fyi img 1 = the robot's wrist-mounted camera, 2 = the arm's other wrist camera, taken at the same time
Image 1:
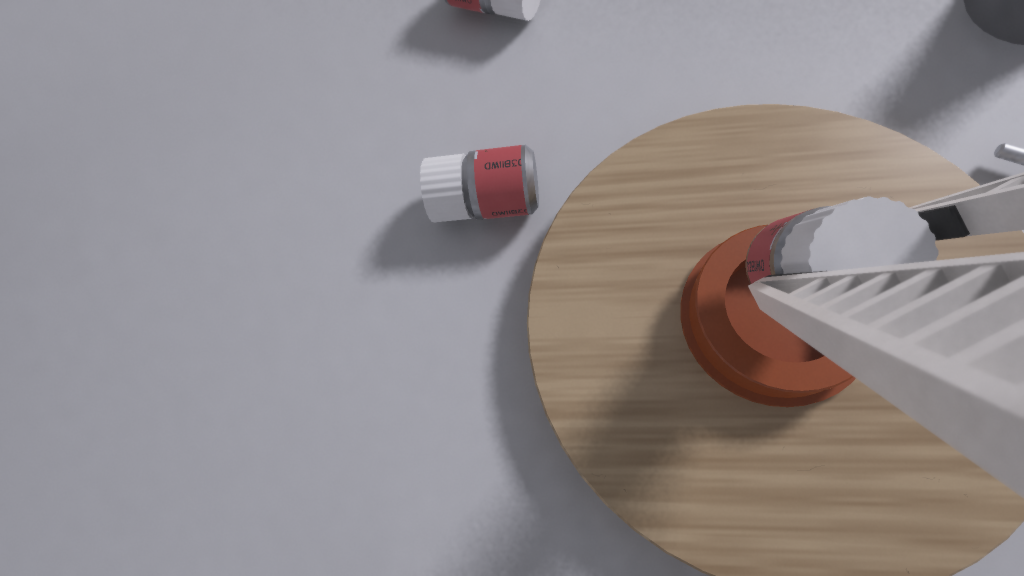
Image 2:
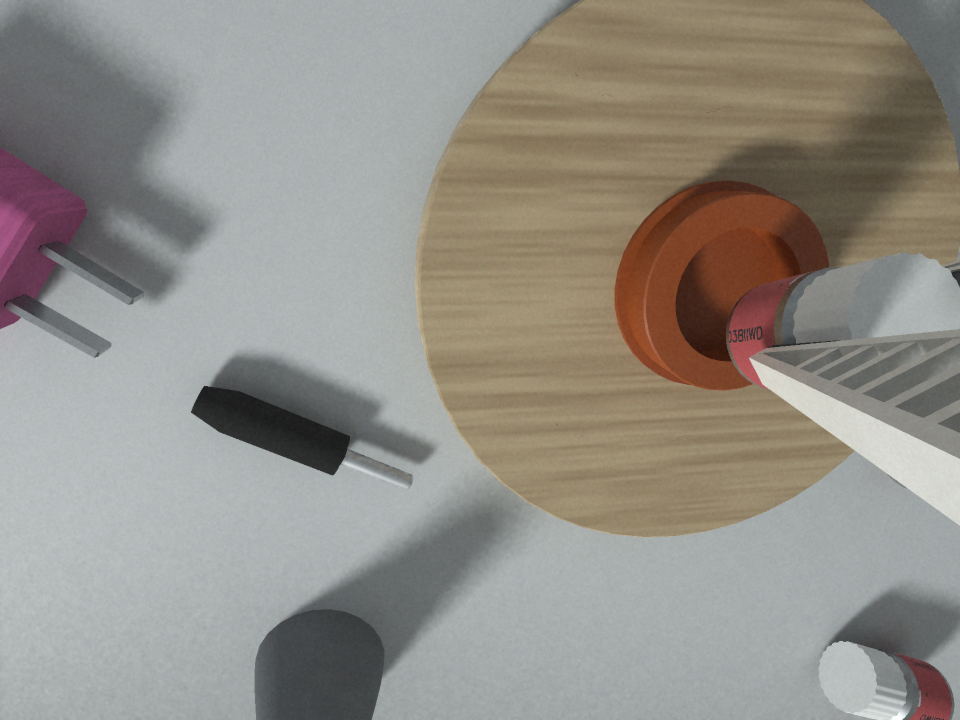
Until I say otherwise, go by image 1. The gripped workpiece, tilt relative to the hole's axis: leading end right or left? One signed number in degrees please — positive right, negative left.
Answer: -1
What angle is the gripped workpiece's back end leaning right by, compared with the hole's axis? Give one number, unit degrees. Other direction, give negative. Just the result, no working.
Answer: 1
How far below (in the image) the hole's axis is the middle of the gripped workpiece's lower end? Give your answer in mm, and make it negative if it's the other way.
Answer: -6.2
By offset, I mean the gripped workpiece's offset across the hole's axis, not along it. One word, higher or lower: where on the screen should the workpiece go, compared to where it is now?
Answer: lower
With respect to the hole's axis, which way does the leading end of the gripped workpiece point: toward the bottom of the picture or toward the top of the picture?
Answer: Up
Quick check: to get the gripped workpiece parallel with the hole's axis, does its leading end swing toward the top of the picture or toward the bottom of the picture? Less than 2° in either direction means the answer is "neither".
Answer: Down
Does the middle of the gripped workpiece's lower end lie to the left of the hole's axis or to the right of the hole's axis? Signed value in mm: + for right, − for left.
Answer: -1.4
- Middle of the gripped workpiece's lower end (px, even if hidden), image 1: (791, 264)
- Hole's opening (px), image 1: (787, 303)
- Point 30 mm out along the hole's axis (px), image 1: (842, 255)
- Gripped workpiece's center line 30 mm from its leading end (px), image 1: (862, 257)
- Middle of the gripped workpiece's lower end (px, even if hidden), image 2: (769, 337)
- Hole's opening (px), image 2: (739, 296)
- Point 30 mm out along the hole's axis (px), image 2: (844, 333)
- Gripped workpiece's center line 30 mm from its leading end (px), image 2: (894, 322)
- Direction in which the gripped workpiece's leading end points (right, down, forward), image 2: [-0.14, 0.03, 0.99]
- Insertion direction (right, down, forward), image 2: [-0.16, -0.30, 0.94]
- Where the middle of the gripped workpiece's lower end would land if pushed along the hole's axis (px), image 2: (741, 325)
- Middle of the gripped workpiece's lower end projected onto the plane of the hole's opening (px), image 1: (777, 278)
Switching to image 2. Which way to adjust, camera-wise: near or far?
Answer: Near.
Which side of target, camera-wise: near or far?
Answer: Far.
